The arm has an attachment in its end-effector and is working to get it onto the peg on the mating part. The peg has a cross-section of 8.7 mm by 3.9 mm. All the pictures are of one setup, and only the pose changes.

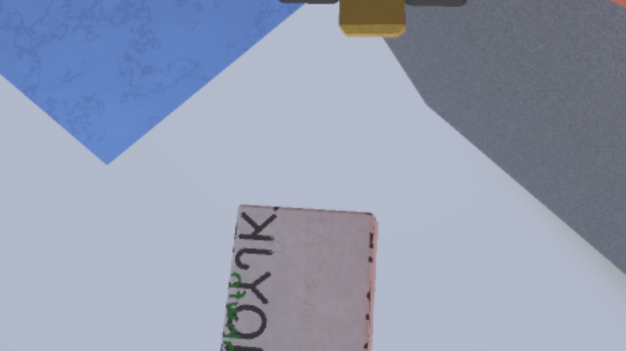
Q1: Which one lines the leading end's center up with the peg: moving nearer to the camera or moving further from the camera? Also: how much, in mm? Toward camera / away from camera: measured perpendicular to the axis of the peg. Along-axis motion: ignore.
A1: further, 3.5 mm
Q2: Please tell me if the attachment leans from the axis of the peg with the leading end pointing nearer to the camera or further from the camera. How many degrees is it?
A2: further, 5.7 degrees
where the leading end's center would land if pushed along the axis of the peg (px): (315,28)
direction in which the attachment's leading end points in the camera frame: [0.07, -0.93, 0.37]

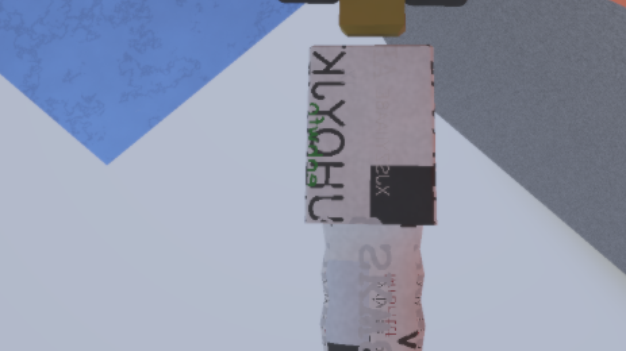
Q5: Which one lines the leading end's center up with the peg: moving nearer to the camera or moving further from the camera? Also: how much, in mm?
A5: 0.0 mm
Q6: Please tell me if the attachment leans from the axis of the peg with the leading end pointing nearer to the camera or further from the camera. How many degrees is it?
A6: 0.0 degrees
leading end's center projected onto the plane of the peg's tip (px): (372,35)
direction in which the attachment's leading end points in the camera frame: [0.01, -0.96, 0.27]

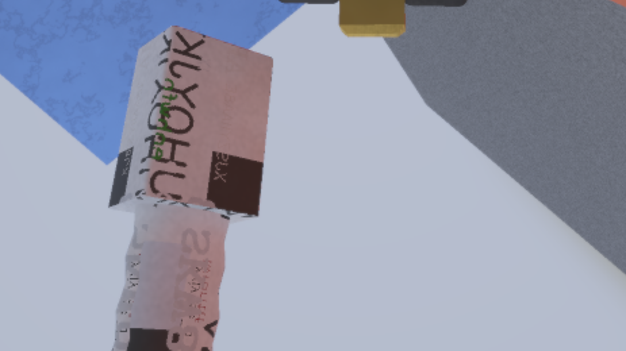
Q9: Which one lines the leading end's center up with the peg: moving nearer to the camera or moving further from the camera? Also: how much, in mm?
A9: nearer, 5.5 mm
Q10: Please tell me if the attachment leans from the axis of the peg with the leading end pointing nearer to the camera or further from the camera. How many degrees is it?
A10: further, 11.3 degrees
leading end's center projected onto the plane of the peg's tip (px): (207,39)
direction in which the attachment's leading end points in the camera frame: [0.04, -0.89, 0.46]

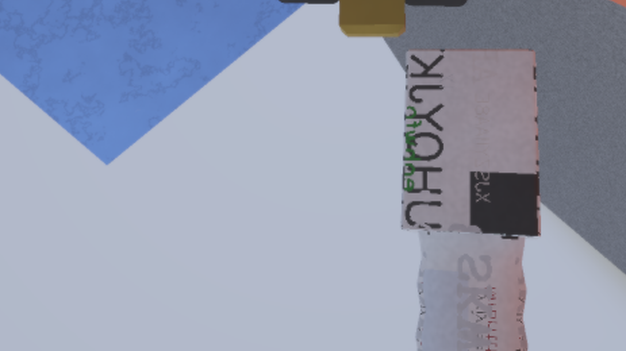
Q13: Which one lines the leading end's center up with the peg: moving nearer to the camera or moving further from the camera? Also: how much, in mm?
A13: further, 0.4 mm
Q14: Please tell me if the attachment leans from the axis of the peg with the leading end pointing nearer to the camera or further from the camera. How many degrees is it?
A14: further, 3.8 degrees
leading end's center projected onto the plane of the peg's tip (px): (470,33)
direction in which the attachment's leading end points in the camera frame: [0.06, -0.94, 0.33]

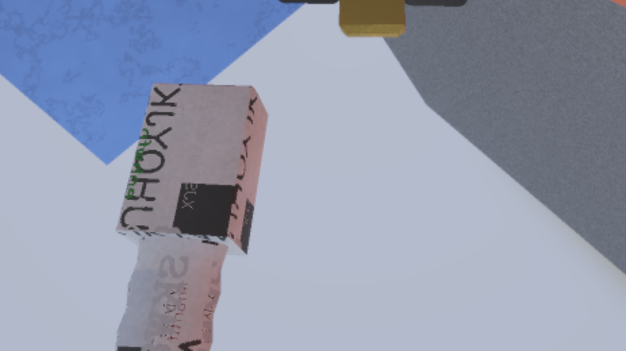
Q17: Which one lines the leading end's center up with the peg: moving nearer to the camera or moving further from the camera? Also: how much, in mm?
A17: nearer, 17.5 mm
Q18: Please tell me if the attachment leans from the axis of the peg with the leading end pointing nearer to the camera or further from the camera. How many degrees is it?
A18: further, 15.1 degrees
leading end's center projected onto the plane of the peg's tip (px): (215,57)
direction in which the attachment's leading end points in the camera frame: [0.09, -0.85, 0.52]

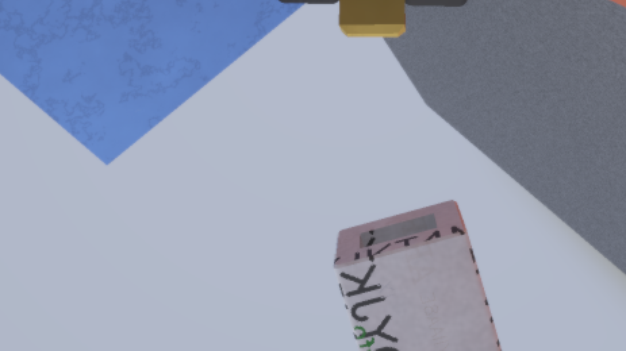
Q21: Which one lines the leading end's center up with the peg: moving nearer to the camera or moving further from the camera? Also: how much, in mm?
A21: further, 3.1 mm
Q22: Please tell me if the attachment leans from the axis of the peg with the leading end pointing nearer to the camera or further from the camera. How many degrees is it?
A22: nearer, 20.1 degrees
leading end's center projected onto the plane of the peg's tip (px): (395,29)
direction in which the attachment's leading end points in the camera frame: [-0.28, -0.96, -0.06]

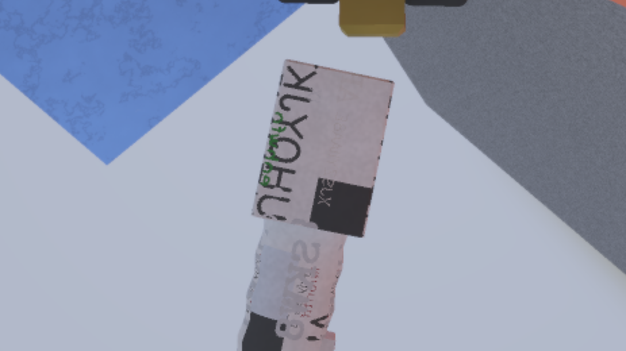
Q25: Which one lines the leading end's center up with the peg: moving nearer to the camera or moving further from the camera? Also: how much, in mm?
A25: nearer, 9.1 mm
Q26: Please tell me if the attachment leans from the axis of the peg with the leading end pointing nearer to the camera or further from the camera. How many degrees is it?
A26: nearer, 10.3 degrees
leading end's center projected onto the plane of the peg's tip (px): (338,49)
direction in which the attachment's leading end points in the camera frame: [0.20, -0.98, 0.09]

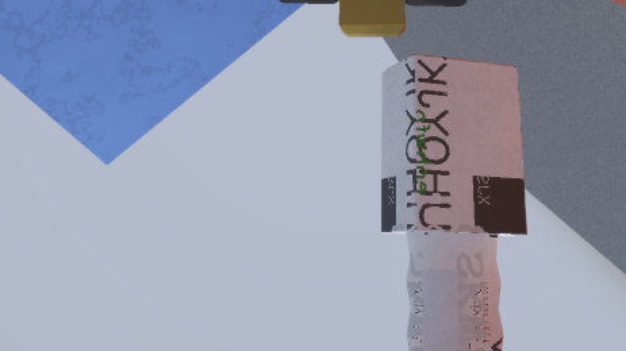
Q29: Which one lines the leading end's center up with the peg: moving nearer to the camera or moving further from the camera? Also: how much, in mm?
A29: nearer, 4.6 mm
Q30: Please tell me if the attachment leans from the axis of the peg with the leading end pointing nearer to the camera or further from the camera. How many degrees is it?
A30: further, 3.6 degrees
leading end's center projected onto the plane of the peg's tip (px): (447,42)
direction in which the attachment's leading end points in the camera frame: [0.02, -0.94, 0.33]
